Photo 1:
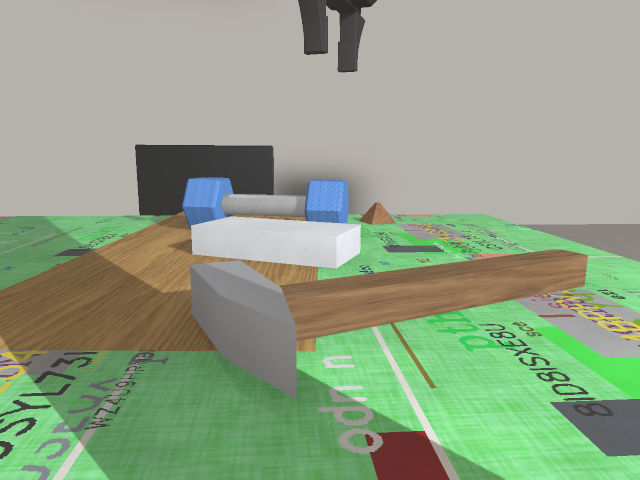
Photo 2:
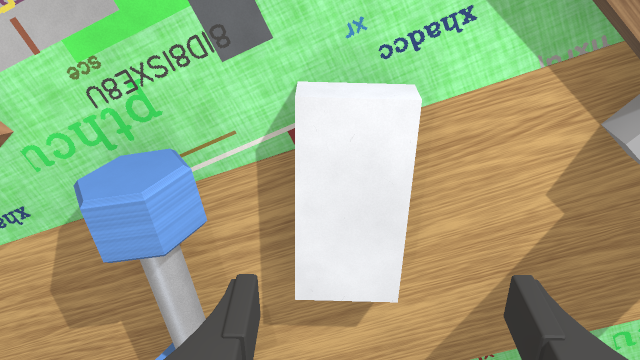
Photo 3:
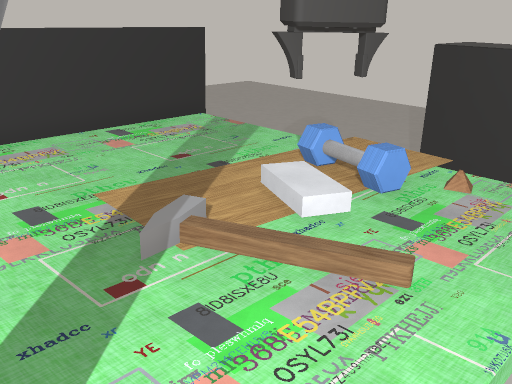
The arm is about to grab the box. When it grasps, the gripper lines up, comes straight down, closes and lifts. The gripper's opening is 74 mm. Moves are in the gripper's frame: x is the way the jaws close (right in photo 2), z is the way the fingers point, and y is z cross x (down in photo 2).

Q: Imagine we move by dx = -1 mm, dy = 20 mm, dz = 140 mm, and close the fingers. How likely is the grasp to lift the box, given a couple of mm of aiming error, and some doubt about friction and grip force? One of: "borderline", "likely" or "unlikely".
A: likely
